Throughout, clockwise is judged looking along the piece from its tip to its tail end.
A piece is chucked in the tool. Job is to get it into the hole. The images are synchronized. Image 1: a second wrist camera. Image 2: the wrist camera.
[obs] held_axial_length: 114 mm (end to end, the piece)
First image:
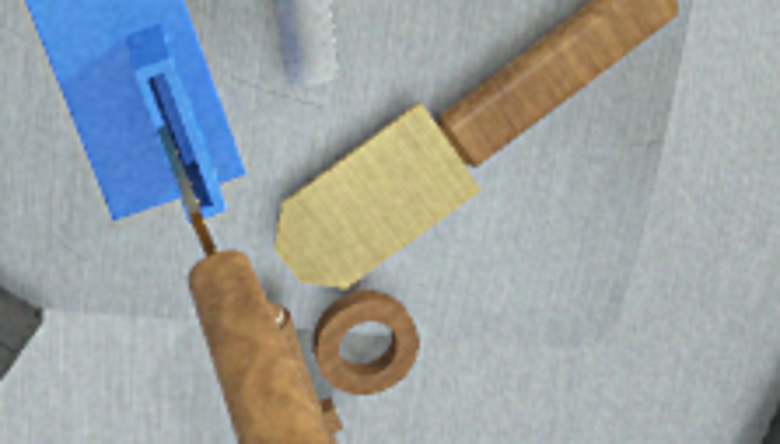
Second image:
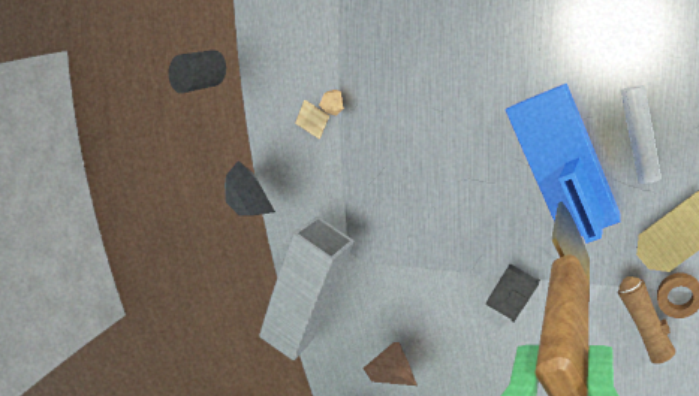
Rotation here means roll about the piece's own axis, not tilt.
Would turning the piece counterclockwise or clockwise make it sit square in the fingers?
counterclockwise
